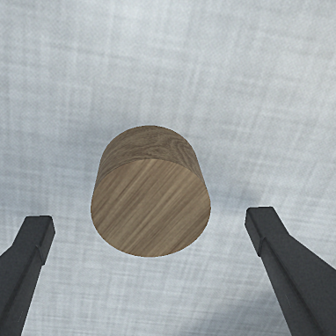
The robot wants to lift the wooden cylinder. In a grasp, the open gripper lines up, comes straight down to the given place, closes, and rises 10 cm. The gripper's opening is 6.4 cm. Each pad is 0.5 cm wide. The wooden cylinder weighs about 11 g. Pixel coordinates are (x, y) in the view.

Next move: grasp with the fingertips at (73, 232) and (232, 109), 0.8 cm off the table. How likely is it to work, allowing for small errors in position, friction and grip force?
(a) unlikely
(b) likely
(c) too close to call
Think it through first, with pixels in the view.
Way in: clear.
The fingers overlap it by 1.5 cm from their tips.
Width at the pads: 3.1 cm
Once gripped, the pads press on it head-on.
Weight: about 11 g
Center of mass: (149, 190), 0.3 cm horizontally from the middle of where it's gripped
The pads can hold that.
Answer: b
